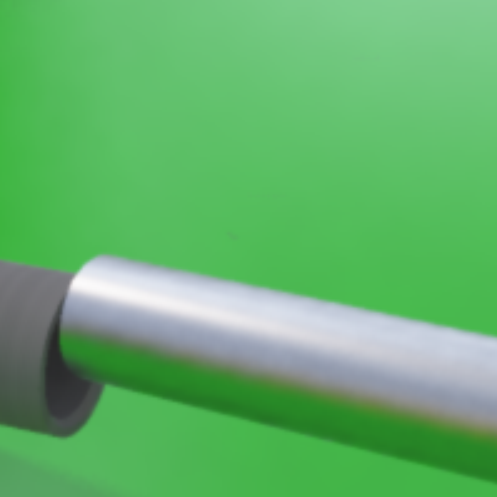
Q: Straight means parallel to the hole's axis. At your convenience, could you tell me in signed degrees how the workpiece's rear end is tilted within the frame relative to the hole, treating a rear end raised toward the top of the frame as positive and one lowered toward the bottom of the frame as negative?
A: -2°

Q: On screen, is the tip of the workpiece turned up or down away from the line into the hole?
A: up

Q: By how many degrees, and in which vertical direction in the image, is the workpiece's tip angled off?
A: 2° up

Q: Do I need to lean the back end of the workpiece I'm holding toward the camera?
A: No.

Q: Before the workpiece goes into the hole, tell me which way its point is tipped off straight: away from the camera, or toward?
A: Away

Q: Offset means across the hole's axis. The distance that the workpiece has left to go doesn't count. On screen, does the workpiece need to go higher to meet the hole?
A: No

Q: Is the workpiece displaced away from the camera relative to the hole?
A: No
